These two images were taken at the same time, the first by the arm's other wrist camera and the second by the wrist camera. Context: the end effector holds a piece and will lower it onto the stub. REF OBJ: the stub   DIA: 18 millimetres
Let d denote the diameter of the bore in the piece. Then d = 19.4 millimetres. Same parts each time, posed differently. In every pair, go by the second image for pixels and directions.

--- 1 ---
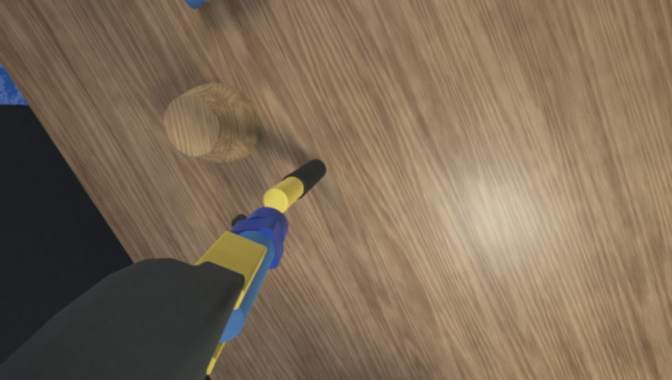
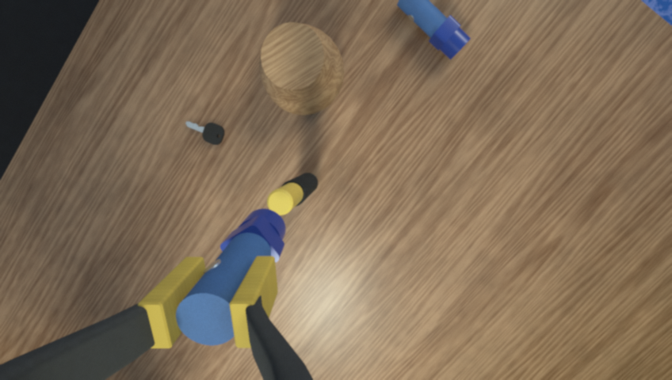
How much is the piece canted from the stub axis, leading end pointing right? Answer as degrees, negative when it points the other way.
-3

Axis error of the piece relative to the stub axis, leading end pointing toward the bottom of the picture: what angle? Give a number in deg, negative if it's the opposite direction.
-8

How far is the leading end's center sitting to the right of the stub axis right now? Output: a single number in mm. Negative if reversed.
0

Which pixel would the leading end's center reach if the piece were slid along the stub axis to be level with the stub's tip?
(279, 215)

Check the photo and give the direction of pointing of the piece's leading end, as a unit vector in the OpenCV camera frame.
[0.02, -0.28, 0.96]

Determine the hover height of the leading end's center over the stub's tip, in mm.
31 mm

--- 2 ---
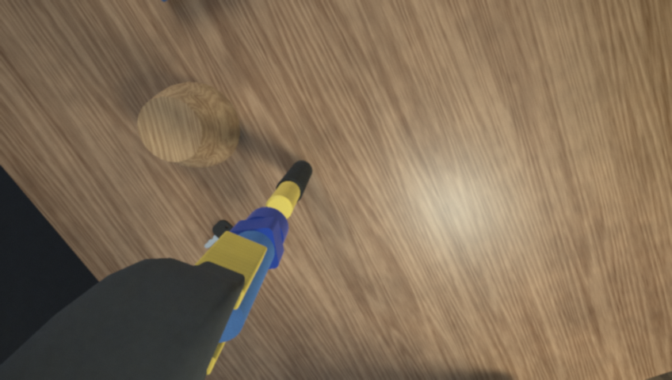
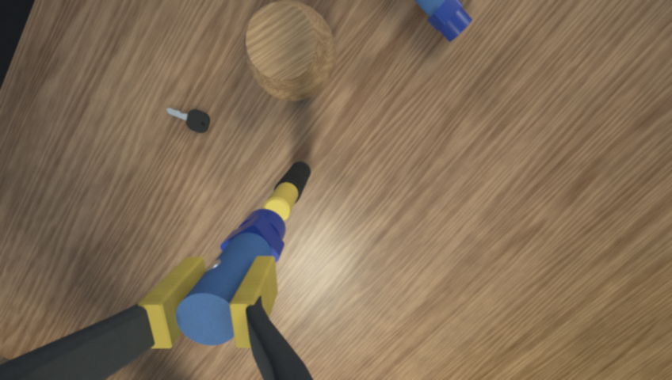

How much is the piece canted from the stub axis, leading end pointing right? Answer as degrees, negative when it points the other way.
0

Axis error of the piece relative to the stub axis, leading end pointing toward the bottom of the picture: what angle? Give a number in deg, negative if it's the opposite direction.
0

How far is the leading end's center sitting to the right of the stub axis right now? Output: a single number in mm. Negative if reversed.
0

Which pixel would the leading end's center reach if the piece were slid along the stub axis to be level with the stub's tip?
(276, 210)

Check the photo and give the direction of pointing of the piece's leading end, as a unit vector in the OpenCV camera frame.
[0.02, -0.28, 0.96]

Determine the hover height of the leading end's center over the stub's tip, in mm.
28 mm
